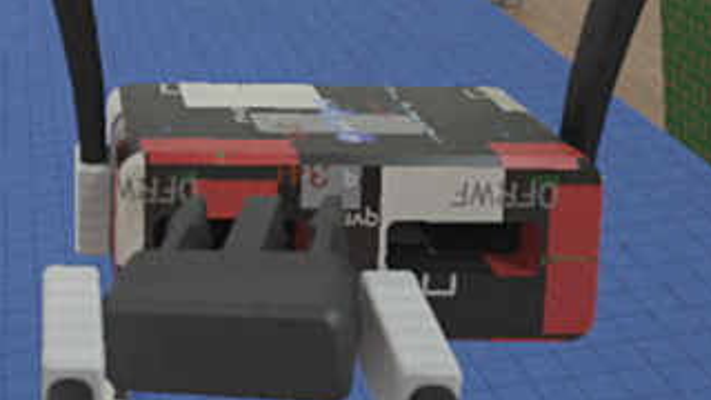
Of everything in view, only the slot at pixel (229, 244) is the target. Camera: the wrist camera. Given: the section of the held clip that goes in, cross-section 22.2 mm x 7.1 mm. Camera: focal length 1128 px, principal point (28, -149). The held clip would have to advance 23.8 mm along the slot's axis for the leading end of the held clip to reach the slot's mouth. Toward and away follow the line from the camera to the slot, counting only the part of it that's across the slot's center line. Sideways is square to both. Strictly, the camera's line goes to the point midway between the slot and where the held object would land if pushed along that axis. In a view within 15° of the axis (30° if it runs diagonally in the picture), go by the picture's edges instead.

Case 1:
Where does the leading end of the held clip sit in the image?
(267, 221)
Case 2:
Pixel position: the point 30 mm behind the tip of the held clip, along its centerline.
(227, 327)
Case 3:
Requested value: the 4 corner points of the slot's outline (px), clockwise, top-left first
(153, 216), (307, 218), (306, 272), (152, 270)
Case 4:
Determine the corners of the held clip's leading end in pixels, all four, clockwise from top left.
(189, 194), (341, 194), (348, 248), (195, 246)
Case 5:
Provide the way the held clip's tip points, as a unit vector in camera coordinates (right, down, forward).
[0.34, -0.07, 0.94]
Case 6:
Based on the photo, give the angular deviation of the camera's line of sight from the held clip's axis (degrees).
23 deg
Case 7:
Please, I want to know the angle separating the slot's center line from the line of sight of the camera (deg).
26 deg
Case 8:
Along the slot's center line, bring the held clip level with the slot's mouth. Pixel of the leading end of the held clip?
(237, 154)
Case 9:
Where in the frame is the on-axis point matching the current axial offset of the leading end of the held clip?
(257, 325)
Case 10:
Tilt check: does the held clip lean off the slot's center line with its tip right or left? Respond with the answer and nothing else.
right
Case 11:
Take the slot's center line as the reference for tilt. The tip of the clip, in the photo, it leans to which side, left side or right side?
right
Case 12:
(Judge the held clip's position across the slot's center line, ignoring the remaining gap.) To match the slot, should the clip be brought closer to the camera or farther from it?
Farther
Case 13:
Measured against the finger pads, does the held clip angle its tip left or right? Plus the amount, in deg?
right, 19 deg
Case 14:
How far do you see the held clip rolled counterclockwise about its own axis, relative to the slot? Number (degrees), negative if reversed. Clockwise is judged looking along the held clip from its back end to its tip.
8
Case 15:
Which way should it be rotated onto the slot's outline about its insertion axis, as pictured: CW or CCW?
CW
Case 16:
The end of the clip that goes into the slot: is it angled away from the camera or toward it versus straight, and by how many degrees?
Away from the camera, 8°
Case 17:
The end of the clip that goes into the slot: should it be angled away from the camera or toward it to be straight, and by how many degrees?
Toward the camera, 8°
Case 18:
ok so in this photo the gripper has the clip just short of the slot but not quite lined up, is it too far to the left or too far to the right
too far to the right
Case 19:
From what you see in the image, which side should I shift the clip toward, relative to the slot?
The left
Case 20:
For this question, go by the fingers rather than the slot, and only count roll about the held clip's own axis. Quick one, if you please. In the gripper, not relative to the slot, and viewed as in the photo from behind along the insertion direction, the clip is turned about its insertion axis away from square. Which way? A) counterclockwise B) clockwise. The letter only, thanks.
A
